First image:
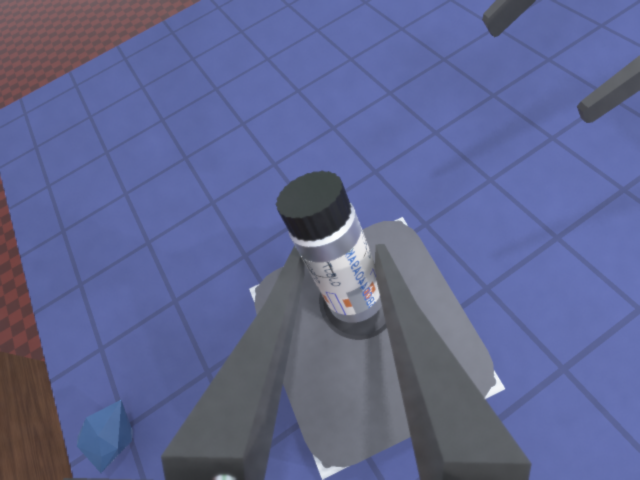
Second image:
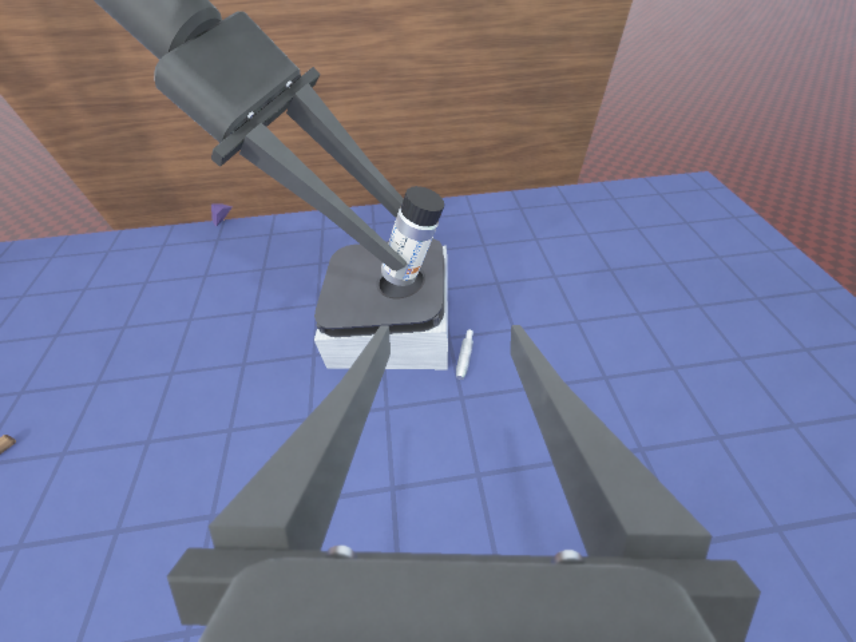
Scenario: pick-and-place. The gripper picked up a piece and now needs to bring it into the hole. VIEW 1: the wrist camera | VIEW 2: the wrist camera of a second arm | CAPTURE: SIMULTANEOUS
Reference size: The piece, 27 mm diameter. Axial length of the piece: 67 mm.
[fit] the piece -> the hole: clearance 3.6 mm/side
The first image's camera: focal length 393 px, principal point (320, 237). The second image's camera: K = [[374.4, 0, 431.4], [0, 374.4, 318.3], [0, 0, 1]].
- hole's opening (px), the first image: (357, 299)
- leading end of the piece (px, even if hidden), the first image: (357, 300)
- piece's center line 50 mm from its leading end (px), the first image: (323, 226)
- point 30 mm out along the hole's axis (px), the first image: (355, 284)
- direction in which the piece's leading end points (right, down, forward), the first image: [0.33, 0.68, 0.66]
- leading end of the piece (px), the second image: (397, 274)
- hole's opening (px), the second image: (400, 280)
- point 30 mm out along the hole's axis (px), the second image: (392, 250)
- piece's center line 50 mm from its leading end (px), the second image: (417, 221)
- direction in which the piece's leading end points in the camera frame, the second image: [-0.32, 0.62, 0.71]
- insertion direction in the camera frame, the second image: [0.14, 0.63, 0.77]
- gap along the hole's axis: 5.6 mm
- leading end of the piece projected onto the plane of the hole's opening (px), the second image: (399, 279)
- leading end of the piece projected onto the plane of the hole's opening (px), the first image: (357, 302)
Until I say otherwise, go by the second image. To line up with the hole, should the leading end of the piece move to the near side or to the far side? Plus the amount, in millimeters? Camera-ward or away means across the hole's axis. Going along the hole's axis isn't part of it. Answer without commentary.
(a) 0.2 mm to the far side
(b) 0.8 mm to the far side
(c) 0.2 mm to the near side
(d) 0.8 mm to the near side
d
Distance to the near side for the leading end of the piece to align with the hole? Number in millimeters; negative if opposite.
0.8
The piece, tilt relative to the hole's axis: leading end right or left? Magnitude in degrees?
left, 26 degrees
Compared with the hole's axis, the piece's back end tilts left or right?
right
